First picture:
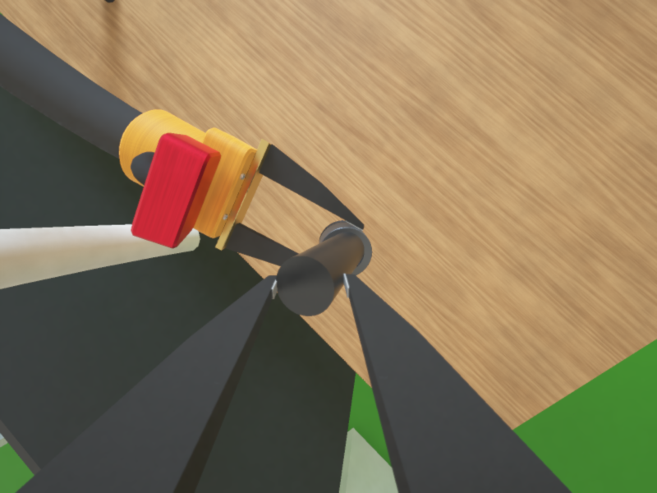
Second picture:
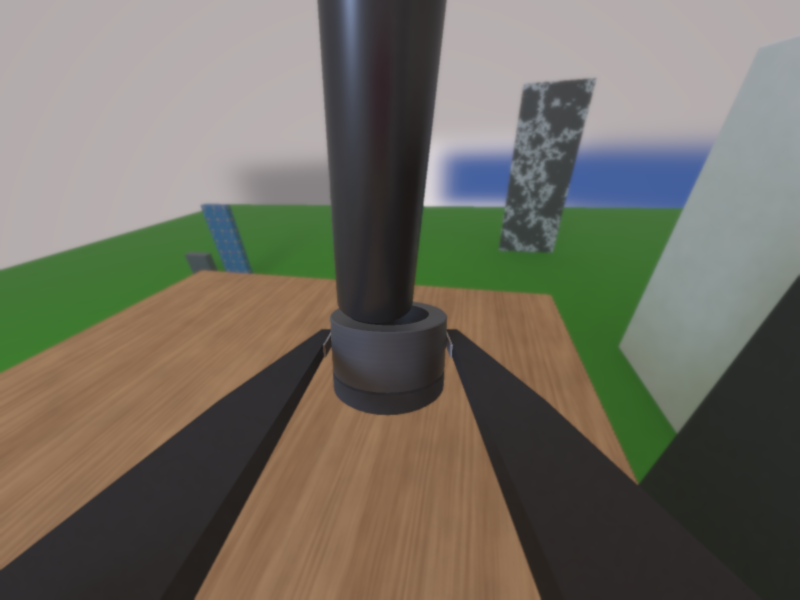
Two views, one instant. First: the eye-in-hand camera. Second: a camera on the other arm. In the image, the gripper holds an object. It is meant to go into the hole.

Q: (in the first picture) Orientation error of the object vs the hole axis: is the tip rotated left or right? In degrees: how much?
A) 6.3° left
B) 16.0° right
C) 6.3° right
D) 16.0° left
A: B
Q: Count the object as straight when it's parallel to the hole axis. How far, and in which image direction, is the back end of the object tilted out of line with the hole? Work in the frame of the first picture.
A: 16.0° to the left
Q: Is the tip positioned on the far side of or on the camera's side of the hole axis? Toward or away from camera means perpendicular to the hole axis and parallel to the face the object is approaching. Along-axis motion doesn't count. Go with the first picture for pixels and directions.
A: camera's side
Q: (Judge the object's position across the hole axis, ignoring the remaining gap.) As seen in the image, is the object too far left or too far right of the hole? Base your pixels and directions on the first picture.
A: Too far right
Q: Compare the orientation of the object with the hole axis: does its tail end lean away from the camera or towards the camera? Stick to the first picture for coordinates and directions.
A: towards
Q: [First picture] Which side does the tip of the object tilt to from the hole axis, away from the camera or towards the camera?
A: away
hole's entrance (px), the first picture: [345, 253]
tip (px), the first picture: [346, 249]
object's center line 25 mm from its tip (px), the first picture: [338, 256]
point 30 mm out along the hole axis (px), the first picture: [350, 267]
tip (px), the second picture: [375, 299]
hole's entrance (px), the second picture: [389, 312]
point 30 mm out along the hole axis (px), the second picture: [389, 235]
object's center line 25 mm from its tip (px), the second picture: [376, 237]
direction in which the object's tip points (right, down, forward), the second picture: [-0.07, 0.83, 0.55]
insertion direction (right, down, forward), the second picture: [-0.01, 0.97, 0.23]
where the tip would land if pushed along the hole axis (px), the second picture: [375, 314]
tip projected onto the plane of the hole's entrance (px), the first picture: [345, 247]
